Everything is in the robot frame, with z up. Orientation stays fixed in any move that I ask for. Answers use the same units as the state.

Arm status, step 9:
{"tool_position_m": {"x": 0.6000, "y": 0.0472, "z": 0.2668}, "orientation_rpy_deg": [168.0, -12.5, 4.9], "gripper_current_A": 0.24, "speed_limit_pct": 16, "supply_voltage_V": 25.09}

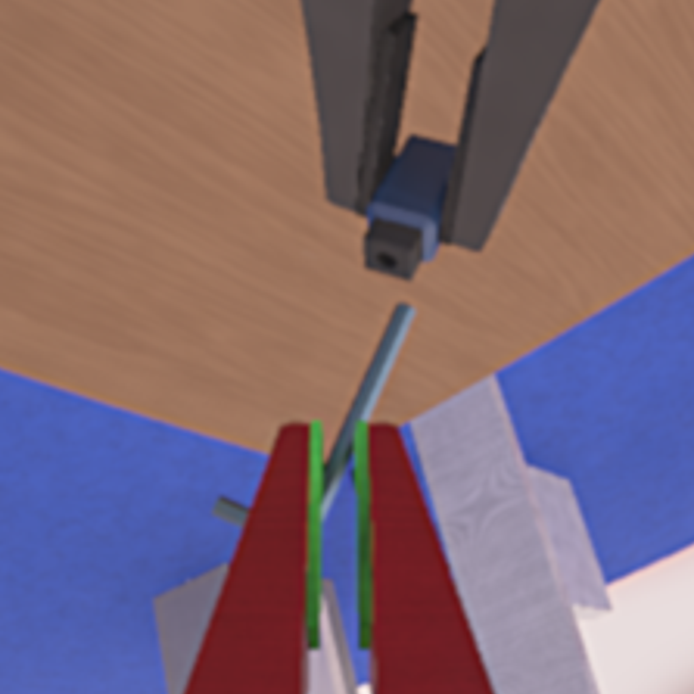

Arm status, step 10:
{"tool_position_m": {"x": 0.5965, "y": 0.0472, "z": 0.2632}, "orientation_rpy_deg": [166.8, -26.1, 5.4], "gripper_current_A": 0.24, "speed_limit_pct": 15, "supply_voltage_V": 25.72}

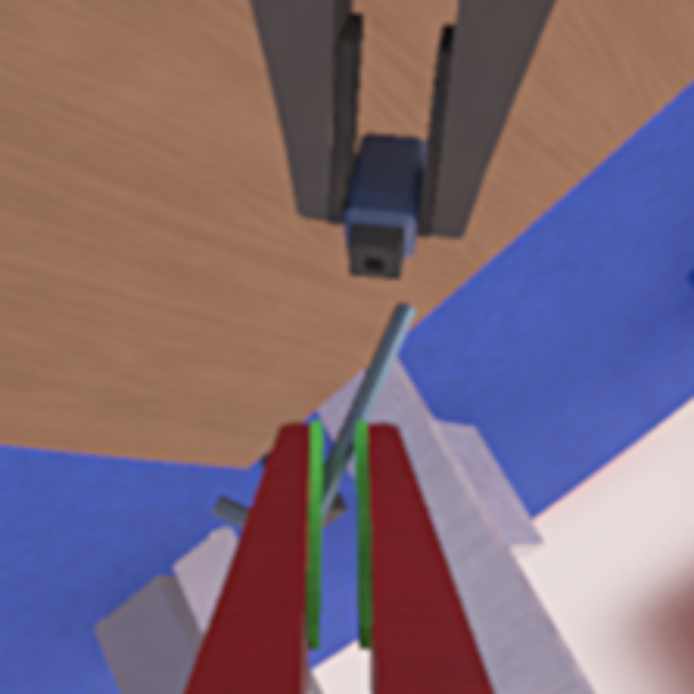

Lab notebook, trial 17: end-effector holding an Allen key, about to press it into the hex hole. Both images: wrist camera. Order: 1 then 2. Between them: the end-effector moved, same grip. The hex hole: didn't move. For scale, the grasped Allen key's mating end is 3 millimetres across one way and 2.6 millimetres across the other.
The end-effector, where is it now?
{"x": 0.5965, "y": 0.0472, "z": 0.2632}

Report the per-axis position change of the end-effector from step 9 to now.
{"x": -0.0035, "y": 0.0000, "z": -0.0036}
